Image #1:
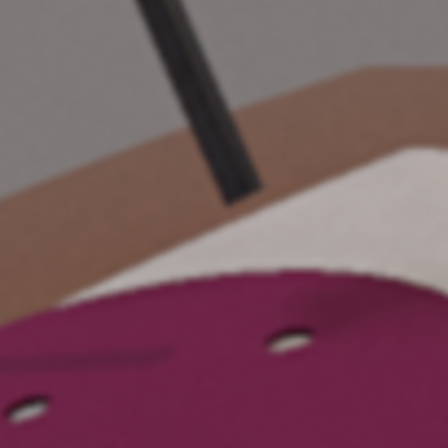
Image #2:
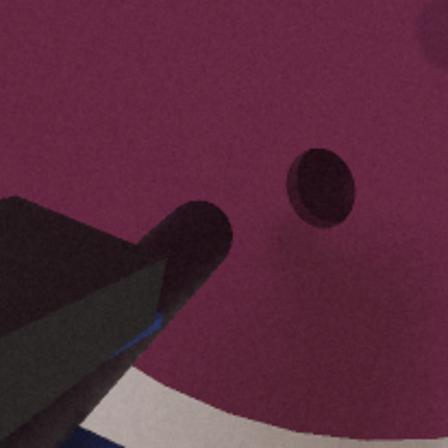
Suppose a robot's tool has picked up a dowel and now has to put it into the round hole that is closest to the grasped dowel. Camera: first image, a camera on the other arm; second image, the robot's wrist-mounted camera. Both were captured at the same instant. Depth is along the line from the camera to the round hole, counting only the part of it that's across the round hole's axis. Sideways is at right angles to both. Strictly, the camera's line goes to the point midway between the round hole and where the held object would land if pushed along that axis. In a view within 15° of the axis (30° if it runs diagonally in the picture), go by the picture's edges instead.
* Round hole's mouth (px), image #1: [289, 337]
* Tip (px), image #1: [245, 197]
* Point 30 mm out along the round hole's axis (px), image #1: [258, 184]
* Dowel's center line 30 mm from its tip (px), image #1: [179, 48]
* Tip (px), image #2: [197, 237]
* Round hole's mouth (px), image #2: [320, 188]
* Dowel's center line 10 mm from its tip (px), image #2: [173, 260]
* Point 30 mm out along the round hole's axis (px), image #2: [181, 267]
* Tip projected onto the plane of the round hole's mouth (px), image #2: [325, 167]
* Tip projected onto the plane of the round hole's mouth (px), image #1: [275, 341]

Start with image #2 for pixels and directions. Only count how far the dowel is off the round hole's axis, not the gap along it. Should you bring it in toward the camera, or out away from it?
Out away from it

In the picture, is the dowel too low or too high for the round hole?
It's too high in the picture.

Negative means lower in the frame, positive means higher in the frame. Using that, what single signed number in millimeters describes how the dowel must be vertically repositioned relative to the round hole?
-2.0 mm

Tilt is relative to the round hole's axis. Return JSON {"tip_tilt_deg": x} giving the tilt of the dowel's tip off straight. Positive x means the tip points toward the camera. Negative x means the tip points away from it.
{"tip_tilt_deg": -21}

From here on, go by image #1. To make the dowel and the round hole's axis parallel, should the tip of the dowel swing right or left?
Left

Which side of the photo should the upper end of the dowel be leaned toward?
The right.
